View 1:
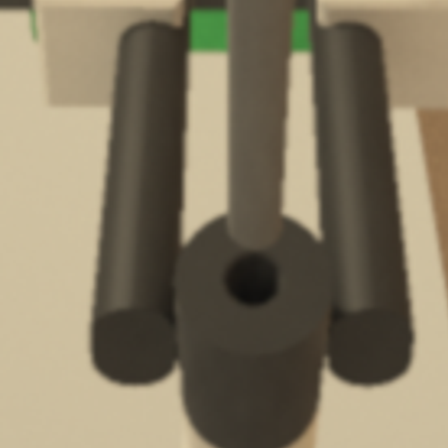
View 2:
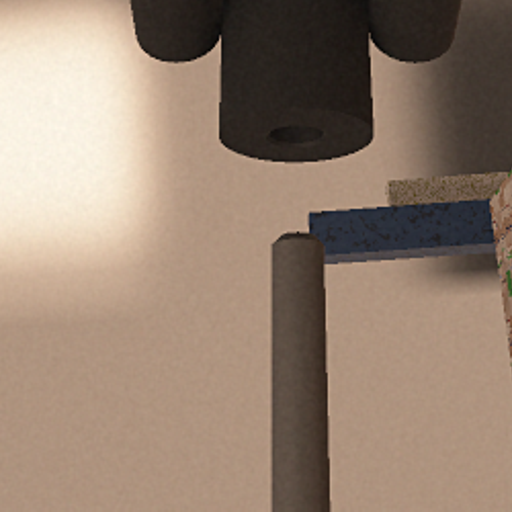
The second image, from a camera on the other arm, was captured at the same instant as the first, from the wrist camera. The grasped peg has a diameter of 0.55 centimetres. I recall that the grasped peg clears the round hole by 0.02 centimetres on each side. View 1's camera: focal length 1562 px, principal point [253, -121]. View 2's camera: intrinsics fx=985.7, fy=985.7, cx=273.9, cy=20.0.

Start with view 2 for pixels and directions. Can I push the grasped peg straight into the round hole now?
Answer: Yes. It's lined up and straight, so push it straight in.
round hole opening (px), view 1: [253, 279]
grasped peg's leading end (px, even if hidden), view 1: [255, 229]
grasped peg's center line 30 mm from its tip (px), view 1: [259, 61]
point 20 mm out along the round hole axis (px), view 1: [256, 183]
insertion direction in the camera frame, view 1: [-0.01, 0.65, 0.76]
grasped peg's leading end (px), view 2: [297, 236]
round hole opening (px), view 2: [296, 137]
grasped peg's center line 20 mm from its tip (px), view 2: [299, 445]
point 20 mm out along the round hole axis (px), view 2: [298, 326]
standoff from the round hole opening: 10.9 mm
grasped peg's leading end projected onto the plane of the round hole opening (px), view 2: [296, 137]
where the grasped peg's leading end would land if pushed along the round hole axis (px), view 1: [253, 279]
